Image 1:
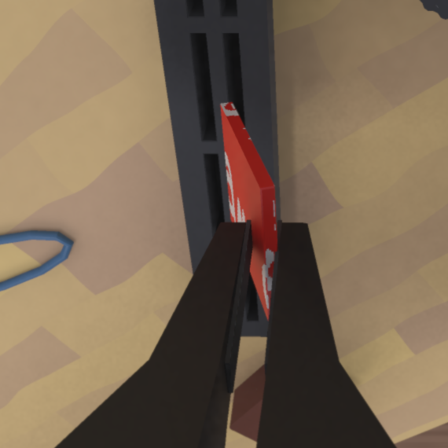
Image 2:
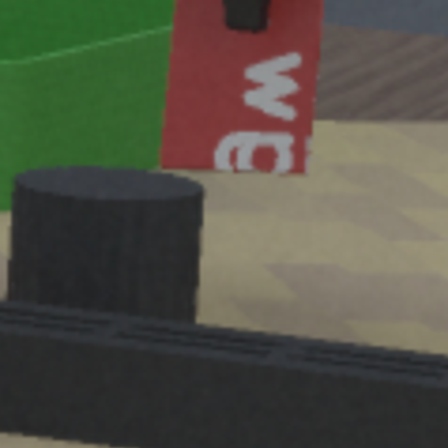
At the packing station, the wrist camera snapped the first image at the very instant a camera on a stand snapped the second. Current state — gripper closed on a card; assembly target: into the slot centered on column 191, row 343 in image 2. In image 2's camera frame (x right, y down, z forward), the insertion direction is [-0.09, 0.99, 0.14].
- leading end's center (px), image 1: x=231, y=163
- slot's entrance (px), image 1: x=204, y=90
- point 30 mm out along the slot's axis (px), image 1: x=180, y=163
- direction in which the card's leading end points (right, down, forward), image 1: [-0.28, -0.52, 0.81]
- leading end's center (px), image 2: x=233, y=171
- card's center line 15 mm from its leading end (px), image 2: x=242, y=78
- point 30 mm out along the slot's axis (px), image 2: x=203, y=156
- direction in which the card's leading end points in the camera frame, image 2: [-0.06, 0.98, -0.17]
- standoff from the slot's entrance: 26.6 mm
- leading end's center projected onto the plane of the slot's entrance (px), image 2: x=222, y=335
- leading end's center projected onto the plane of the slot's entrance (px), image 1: x=244, y=98

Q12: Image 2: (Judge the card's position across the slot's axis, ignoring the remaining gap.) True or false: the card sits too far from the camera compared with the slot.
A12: True

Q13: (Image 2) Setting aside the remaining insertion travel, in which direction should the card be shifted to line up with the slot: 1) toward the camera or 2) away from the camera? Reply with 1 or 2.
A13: 1

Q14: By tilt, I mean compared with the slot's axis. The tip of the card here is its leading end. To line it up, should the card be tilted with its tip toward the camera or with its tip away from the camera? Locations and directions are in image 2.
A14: Tilt it 18° with its tip away from the camera.

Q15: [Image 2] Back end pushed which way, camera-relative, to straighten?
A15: Toward the camera.

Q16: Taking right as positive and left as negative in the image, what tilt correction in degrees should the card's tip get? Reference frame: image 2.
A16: 2°

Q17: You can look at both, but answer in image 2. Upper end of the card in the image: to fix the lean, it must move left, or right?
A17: left

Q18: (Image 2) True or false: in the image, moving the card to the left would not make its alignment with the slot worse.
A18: True

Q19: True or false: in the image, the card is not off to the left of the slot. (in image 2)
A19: True
